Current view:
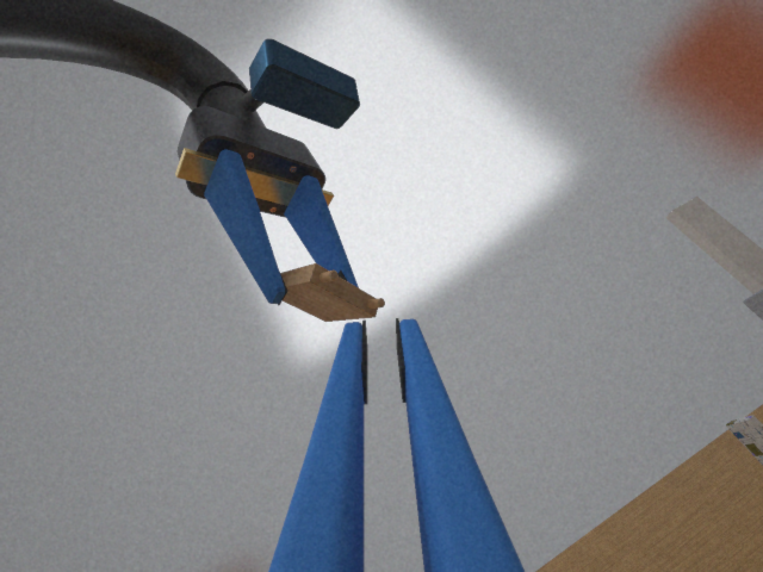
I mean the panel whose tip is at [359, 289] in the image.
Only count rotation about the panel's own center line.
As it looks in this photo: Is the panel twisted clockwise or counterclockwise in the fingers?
Clockwise
